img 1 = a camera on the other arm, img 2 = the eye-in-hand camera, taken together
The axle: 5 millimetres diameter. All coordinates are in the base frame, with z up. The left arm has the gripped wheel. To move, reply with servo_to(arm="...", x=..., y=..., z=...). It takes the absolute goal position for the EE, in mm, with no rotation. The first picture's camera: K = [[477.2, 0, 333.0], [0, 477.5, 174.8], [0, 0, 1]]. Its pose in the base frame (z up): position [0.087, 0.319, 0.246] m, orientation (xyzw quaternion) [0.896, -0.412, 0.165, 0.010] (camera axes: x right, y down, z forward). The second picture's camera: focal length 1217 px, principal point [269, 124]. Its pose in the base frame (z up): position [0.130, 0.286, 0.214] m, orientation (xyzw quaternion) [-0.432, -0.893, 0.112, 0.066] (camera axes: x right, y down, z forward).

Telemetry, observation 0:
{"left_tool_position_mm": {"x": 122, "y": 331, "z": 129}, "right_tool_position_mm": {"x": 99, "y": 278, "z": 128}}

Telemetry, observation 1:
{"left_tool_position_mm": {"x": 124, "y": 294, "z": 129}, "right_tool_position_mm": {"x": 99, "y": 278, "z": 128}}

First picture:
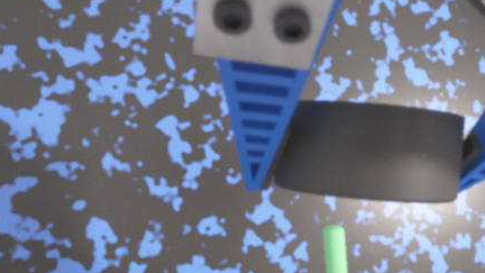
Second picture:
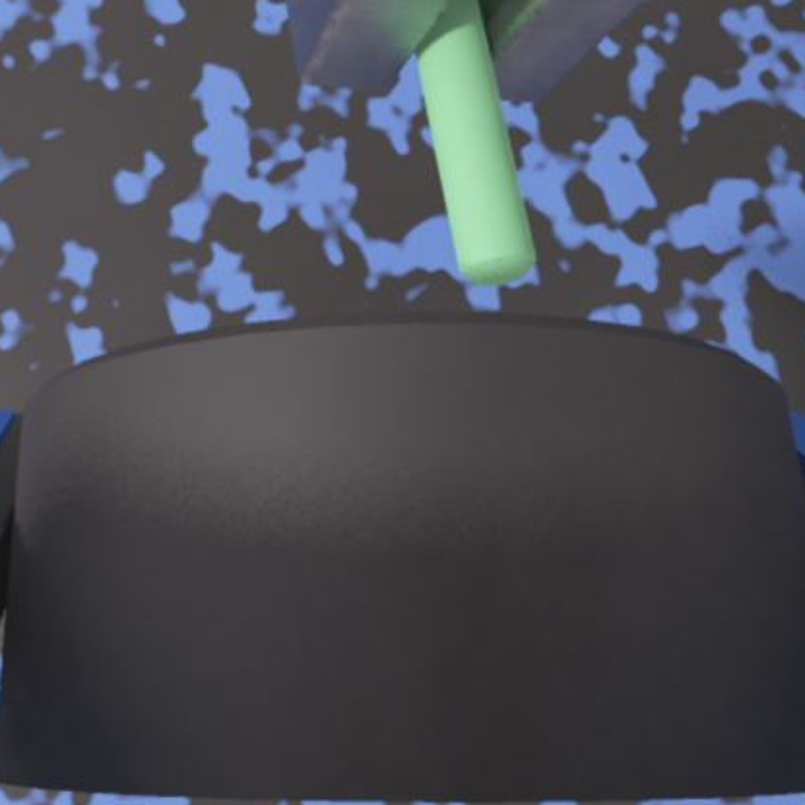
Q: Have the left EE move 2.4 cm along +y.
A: servo_to(arm="left", x=124, y=318, z=129)
